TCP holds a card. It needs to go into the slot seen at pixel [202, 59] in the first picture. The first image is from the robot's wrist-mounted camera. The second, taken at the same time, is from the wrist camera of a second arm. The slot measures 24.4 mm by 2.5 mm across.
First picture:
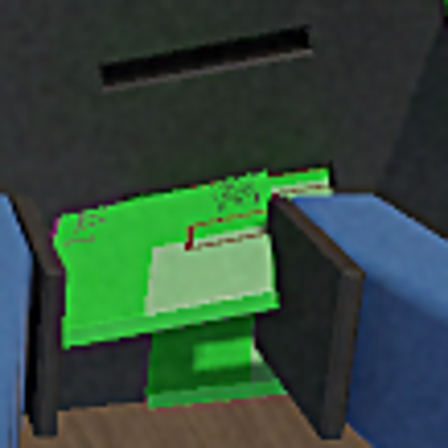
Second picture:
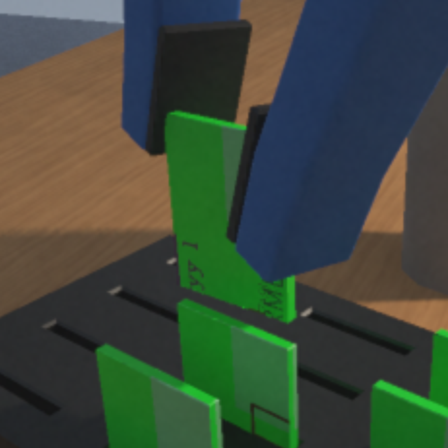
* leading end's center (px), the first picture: [160, 203]
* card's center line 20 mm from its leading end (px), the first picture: [151, 273]
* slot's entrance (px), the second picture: [302, 371]
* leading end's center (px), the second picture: [234, 301]
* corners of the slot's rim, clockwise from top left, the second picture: [248, 352], [256, 346], [360, 391], [352, 397]
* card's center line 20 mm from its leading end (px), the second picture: [228, 194]
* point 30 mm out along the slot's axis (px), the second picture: [300, 225]
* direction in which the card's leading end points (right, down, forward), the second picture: [0.01, 0.89, 0.45]
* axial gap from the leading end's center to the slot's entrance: 17.9 mm
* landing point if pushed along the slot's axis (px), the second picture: [239, 386]
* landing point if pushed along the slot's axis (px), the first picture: [167, 151]

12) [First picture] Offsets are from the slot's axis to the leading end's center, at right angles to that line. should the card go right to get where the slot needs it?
yes

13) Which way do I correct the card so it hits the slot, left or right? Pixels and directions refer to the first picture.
right

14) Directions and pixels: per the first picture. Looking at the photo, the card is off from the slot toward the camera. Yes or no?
No

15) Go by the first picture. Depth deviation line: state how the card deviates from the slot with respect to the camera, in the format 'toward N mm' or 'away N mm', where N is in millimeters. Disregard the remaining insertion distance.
away 12.0 mm

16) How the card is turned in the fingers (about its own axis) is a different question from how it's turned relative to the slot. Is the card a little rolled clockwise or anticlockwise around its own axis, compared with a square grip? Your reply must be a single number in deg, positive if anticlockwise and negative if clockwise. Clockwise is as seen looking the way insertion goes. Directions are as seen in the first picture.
20

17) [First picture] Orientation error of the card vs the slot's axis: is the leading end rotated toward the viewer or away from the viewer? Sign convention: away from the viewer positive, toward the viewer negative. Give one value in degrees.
0

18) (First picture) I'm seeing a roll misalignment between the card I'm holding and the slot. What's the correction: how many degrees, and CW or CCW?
4° CW

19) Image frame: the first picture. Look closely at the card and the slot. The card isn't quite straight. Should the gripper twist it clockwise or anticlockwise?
clockwise
